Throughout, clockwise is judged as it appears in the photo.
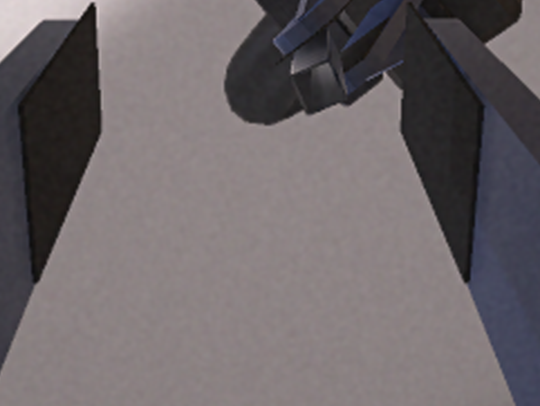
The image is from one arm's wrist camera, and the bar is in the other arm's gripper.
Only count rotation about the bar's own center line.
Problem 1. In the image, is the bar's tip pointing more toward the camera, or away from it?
toward
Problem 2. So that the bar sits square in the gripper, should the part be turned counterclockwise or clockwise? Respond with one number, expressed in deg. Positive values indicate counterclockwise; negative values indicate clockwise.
15
